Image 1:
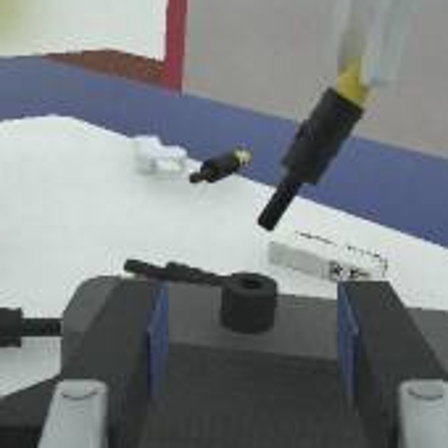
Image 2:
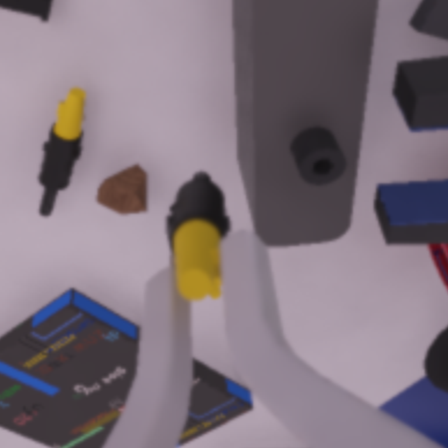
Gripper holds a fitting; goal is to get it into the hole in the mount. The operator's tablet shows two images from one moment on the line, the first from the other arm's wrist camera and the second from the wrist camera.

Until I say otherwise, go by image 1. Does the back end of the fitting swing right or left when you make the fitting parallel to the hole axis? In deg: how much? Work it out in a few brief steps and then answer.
Tip at (264, 226)
30 mm back along its center line: (331, 122)
If it were straight, that would be at (277, 105)
The difference has a component of 55.8 px right
At about 4.24 px/mm, that's 55.8 / 4.24 = 13.2 mm
Its back end leans asin(13.2 / 30) = 26° that way, so its tip points left
Answer: left, 26°
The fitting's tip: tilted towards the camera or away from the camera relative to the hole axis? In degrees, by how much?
towards, 6°
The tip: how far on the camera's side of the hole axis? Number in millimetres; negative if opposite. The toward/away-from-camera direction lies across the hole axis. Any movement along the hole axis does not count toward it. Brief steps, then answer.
Image 1: tip at (264, 226), hole at (250, 283)
Image 2: tip at (201, 180), hole at (322, 167)
Let g be the gap along the axis, d the offset away from image 1's camera, and s the offset to the right in image 1
s ≈ 1.7 mm
In image 1 it looks 14.5 mm out along the axis: 0.91 g + 0.42 d = 14.5
In image 2 it looks -27.9 mm across the axis (right is positive): -0.93 d + 0.35 s = -27.9
Solving: g = 1.8 mm, d = 30.6 mm
Answer: -30.6
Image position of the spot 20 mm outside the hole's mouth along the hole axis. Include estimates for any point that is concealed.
(260, 194)
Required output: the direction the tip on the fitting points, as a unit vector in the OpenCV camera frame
[-0.53, 0.81, 0.27]
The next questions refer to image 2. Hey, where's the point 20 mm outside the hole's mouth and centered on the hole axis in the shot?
(349, 229)
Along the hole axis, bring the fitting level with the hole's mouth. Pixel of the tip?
(200, 174)
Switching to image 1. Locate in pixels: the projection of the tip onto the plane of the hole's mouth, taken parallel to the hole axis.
(263, 233)
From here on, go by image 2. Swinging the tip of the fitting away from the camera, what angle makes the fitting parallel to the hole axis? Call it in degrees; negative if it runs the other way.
-27
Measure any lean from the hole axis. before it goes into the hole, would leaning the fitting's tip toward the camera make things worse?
no
